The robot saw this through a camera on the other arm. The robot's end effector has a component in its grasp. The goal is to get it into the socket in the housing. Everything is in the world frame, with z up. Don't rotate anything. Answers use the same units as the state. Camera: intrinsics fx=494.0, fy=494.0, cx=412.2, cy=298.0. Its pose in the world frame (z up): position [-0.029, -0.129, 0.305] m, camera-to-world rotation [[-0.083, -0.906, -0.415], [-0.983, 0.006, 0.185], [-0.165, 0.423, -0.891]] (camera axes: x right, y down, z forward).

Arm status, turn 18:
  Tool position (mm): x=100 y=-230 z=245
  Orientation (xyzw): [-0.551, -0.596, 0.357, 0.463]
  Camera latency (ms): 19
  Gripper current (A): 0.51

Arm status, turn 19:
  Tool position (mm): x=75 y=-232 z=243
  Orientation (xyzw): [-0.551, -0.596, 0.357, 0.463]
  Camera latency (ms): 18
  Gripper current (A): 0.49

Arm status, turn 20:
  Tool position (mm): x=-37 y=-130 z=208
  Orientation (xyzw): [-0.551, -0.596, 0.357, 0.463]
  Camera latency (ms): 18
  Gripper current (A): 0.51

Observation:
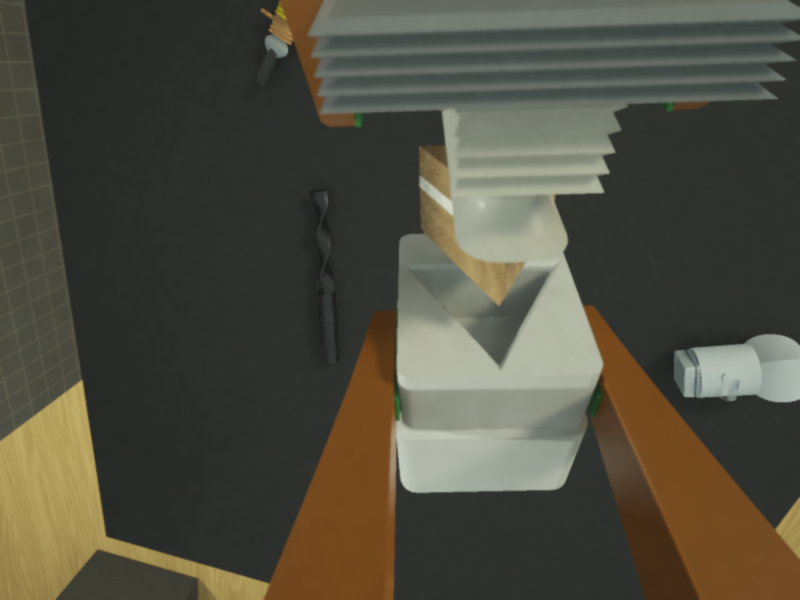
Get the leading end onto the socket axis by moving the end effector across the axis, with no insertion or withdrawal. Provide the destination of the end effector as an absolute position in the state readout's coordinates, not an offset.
x=-38 y=-130 z=209
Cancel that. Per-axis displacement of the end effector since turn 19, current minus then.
x=-112 y=102 z=-35
